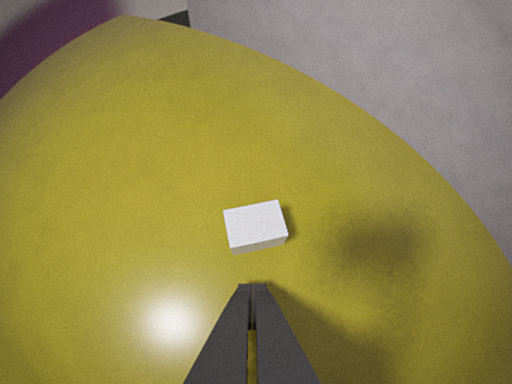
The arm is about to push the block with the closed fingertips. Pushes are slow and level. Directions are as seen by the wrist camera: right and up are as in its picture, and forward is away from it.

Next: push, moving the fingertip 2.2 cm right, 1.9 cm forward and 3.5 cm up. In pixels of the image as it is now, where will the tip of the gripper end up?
(286, 226)

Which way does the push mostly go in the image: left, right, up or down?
up

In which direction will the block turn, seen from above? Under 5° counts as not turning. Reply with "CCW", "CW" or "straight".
CCW

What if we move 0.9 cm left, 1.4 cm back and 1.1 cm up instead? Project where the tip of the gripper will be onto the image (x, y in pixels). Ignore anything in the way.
(234, 281)
